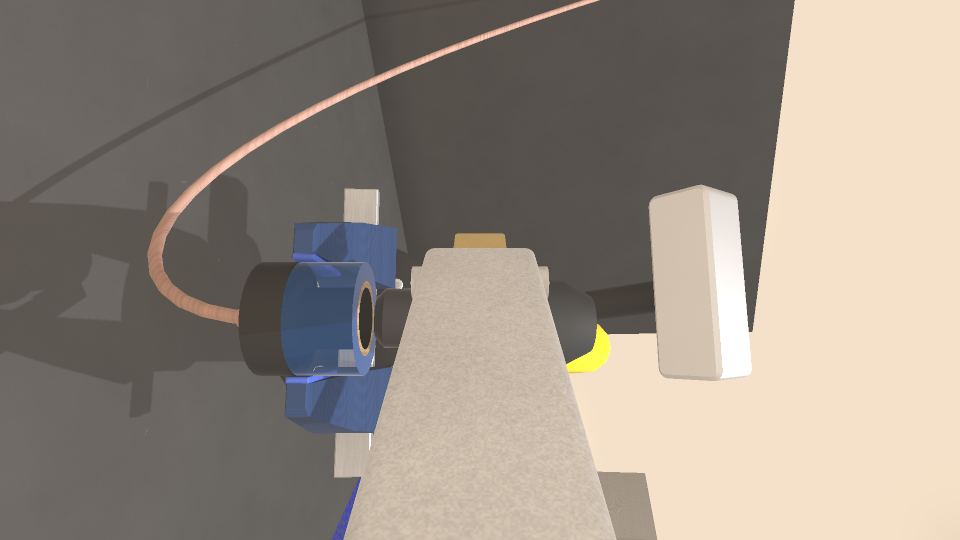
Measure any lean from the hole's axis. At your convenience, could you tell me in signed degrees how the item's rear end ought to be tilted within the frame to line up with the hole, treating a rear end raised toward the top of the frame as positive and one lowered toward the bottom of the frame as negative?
+2°
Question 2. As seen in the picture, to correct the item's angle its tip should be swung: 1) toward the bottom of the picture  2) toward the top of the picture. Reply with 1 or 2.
1
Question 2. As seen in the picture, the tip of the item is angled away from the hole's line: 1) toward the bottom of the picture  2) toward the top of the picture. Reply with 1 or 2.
2
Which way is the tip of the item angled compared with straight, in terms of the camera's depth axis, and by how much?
Toward the camera, 4°
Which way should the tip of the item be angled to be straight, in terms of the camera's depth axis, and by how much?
Away from the camera, 4°
